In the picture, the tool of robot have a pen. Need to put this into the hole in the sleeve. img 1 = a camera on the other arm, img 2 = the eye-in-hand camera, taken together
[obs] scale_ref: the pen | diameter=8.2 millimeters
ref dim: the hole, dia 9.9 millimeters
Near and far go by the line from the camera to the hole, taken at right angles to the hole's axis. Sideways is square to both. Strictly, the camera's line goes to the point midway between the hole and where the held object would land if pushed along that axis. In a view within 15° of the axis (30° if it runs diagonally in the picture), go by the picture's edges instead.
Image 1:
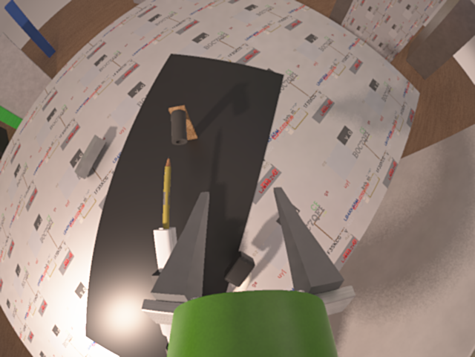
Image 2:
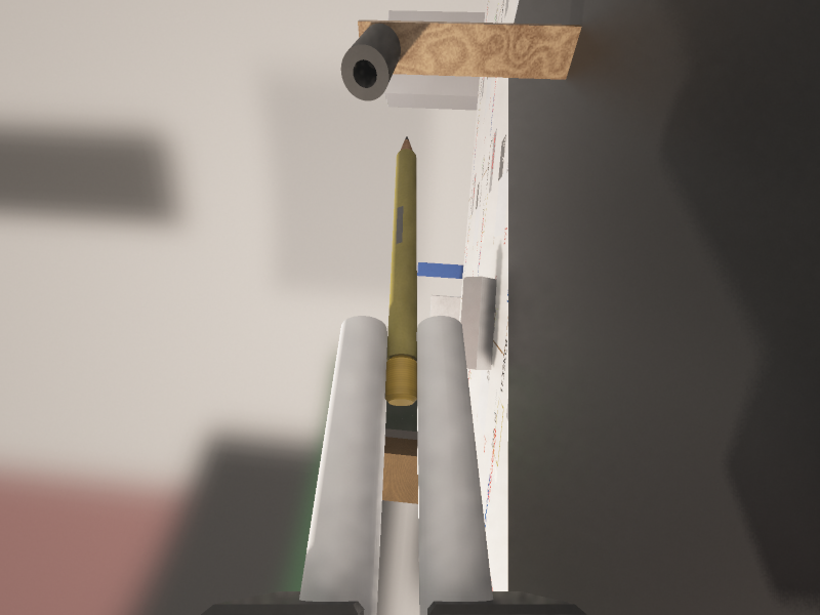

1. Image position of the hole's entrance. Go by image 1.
x=179, y=141
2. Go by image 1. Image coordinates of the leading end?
x=168, y=156
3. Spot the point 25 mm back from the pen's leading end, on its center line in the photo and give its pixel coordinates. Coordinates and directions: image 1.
x=167, y=174
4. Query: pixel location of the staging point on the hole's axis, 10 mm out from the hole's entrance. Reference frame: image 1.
x=180, y=149
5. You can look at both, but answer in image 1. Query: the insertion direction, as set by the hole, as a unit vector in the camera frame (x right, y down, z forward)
[-0.14, -0.97, 0.19]
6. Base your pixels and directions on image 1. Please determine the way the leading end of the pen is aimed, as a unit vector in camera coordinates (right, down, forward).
[0.02, -0.99, 0.11]
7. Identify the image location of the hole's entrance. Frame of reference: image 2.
x=364, y=74
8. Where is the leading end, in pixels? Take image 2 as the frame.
x=406, y=137
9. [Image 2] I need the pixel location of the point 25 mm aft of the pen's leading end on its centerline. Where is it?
x=406, y=174
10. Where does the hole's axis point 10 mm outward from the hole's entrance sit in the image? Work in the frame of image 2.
x=360, y=81
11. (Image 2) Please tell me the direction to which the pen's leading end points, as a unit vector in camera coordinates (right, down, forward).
[0.01, -0.84, 0.54]
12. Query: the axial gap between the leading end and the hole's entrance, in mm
10
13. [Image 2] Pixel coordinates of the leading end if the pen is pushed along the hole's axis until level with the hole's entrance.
x=409, y=128
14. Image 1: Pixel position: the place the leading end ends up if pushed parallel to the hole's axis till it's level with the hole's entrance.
x=168, y=149
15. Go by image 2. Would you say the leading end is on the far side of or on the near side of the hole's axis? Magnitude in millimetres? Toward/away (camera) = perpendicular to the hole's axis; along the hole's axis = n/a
10 mm to the far side
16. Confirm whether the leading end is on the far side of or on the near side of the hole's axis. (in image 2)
far side
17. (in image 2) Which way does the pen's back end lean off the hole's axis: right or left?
right
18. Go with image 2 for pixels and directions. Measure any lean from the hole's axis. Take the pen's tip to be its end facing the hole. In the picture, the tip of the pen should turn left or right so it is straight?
right
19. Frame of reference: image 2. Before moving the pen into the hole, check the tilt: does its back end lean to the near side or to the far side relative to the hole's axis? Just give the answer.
far side
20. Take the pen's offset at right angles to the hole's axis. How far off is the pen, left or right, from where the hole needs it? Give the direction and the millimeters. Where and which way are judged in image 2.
25 mm right
